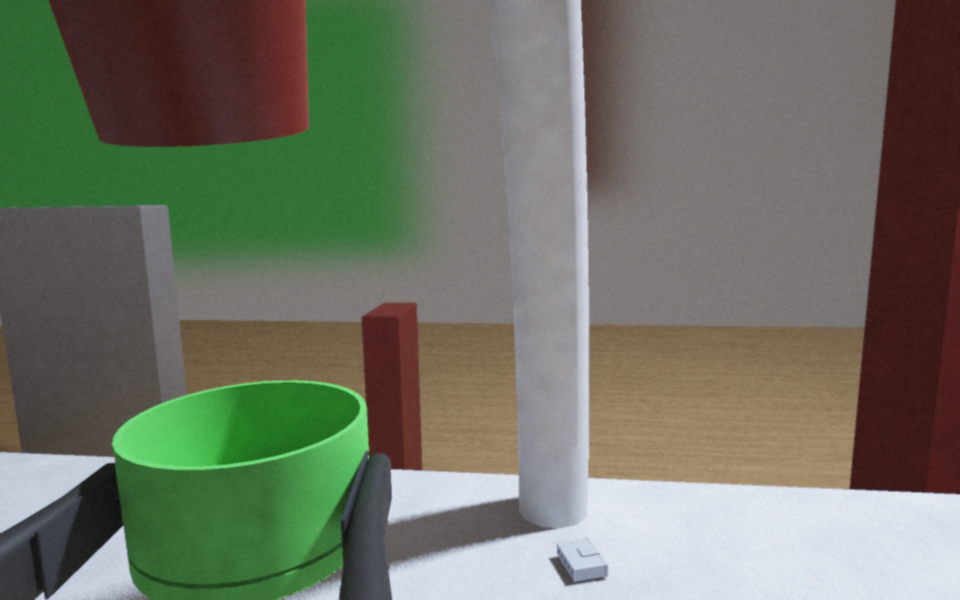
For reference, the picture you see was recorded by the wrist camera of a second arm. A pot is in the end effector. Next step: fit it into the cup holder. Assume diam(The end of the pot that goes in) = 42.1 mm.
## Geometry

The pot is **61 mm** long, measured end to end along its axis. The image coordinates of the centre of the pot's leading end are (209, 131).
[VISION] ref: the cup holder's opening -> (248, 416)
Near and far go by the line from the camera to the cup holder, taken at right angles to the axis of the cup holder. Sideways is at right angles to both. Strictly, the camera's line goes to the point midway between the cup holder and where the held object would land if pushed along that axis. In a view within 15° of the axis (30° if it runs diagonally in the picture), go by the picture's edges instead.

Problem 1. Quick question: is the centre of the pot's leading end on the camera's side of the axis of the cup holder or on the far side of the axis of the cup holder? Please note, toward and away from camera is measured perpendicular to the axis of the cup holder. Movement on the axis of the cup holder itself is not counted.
Camera's side

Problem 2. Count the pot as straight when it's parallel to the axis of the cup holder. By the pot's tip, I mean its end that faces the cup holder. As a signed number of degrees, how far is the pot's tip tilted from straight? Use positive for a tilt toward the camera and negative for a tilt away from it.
-12°

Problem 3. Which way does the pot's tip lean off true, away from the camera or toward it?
Away

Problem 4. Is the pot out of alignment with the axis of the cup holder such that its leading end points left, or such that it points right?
Right

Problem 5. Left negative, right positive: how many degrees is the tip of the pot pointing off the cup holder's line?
5°

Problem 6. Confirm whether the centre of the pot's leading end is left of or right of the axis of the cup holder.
Left

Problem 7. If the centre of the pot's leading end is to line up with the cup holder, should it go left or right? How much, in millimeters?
Right, 2.6 mm

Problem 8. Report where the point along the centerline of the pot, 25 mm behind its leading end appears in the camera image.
(186, 4)

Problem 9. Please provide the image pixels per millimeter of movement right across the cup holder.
4.4

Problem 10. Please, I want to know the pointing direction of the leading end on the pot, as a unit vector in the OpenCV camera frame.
[0.01, 0.92, 0.40]

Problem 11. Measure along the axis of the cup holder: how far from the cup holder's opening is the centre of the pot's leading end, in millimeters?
67.9 mm

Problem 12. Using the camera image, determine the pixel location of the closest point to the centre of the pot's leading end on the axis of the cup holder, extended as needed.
(222, 133)

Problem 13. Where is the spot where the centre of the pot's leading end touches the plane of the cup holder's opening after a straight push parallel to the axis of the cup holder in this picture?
(237, 424)
